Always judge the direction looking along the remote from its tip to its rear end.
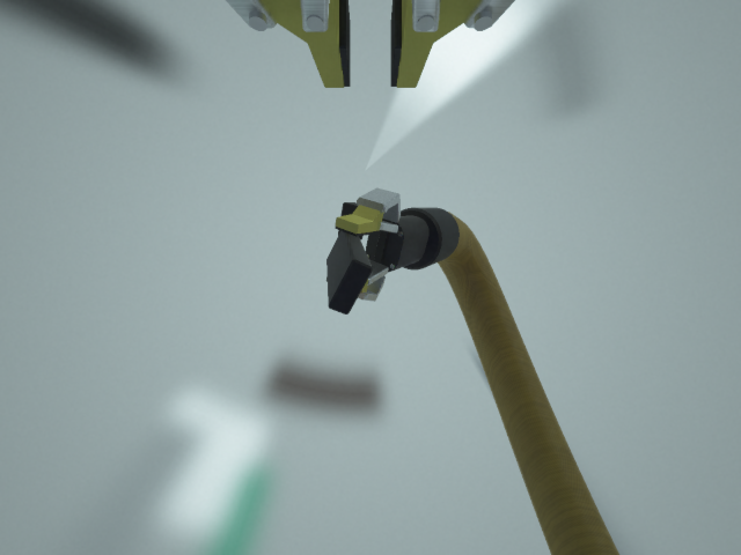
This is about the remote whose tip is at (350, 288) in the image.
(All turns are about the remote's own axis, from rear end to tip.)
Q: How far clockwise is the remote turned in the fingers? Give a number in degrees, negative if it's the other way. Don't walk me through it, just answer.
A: 16
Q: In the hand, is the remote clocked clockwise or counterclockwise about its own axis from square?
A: Clockwise
